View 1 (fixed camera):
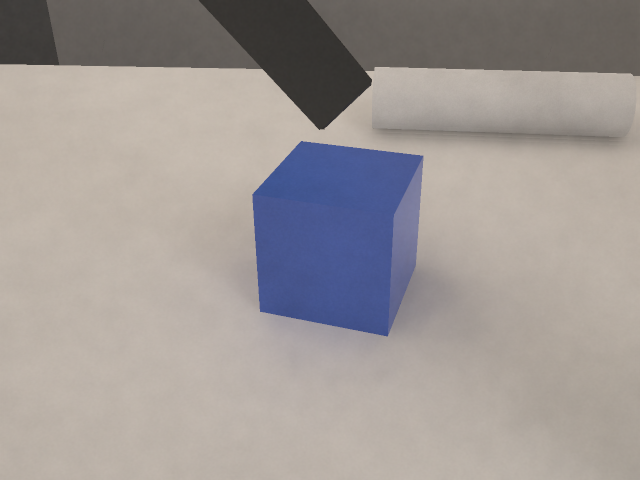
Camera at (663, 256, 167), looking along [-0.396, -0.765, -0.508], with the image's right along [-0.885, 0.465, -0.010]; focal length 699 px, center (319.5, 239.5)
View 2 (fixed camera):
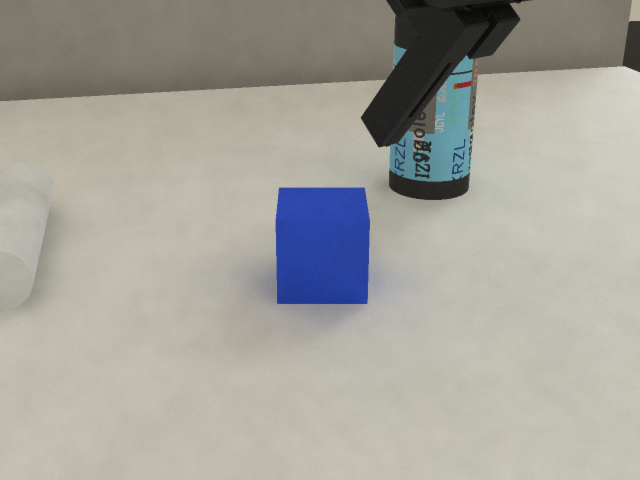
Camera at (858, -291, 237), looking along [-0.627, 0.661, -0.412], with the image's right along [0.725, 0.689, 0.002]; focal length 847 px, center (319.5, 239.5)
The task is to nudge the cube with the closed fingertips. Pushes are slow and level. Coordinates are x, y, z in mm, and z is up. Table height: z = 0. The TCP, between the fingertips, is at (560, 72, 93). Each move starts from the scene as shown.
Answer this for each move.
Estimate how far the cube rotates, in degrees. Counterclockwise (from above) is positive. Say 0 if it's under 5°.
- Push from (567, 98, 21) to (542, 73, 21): 18
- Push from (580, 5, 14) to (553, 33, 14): 0
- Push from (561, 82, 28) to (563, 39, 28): -26
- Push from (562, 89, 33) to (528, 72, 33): 33
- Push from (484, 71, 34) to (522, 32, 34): 46
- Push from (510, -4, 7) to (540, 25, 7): 34
